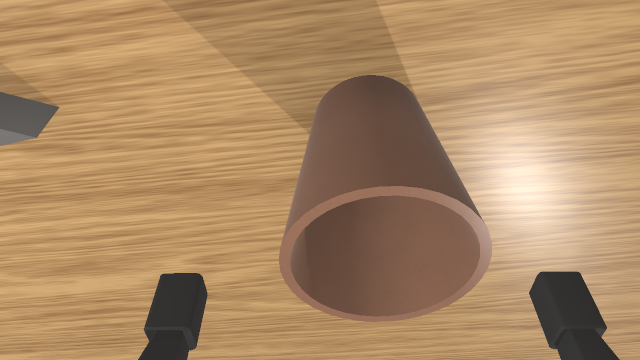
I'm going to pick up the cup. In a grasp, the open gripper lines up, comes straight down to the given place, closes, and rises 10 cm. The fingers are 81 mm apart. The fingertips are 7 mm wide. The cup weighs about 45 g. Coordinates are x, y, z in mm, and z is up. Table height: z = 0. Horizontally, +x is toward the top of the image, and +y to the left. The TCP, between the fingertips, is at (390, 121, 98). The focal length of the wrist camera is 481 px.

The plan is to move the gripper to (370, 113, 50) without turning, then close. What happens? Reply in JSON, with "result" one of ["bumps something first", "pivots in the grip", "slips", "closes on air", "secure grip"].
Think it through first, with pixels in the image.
Open fingertips: (262, 205) and (493, 204)
Their height above the table: 50 mm
Way in: clear.
The fingers overlap it by 26 mm from their tips.
Width at the pads: 61 mm
Once gripped, the pads press on it head-on.
Weight: about 45 g
Center of mass: (374, 178), 2 mm horizontally from the middle of where it's gripped
The pads can hold that.
Answer: {"result": "secure grip"}
